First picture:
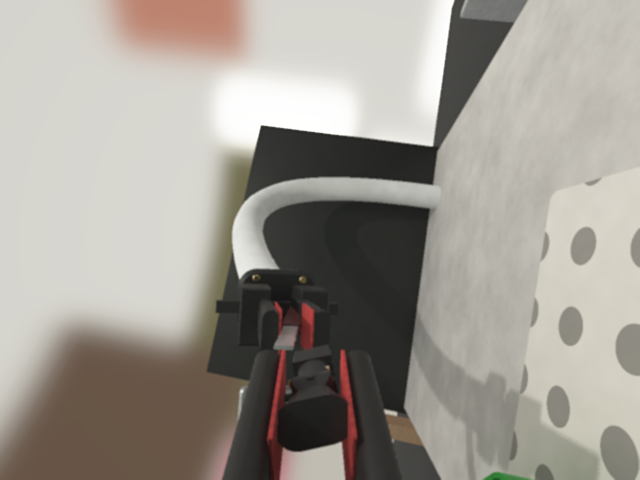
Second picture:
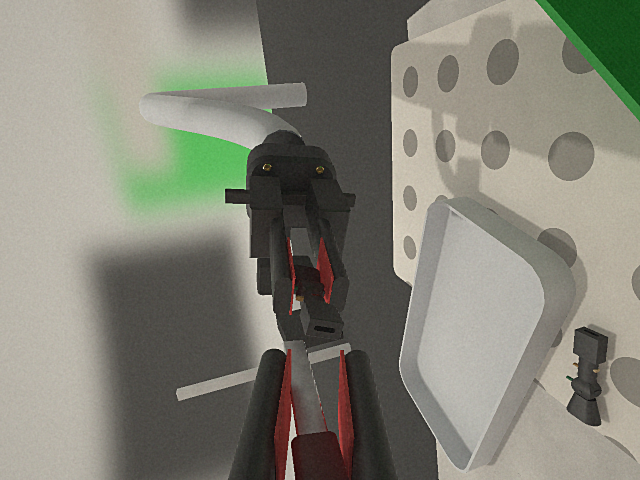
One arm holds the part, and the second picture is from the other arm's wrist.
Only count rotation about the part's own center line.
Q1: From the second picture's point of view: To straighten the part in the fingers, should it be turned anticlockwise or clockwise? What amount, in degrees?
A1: anticlockwise, 12°
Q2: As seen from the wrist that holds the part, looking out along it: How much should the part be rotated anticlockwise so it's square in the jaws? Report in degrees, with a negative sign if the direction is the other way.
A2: -12
